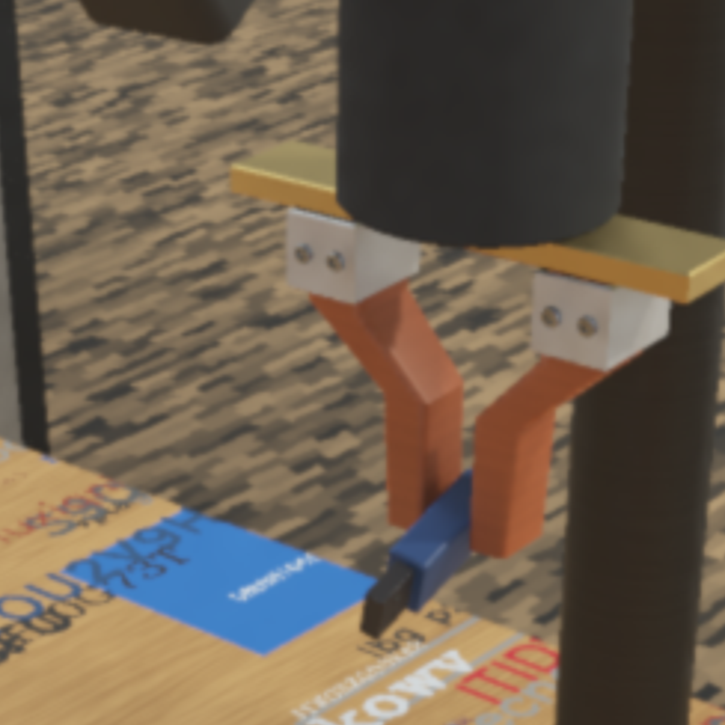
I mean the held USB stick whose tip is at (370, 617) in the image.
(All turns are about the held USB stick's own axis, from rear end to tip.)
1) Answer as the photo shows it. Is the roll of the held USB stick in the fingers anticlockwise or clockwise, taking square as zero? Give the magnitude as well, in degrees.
17 deg clockwise

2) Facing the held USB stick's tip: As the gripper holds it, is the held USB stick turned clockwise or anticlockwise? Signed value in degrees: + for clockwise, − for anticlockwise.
17

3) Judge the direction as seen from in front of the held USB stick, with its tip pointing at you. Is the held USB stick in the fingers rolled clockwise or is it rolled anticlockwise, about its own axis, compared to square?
clockwise
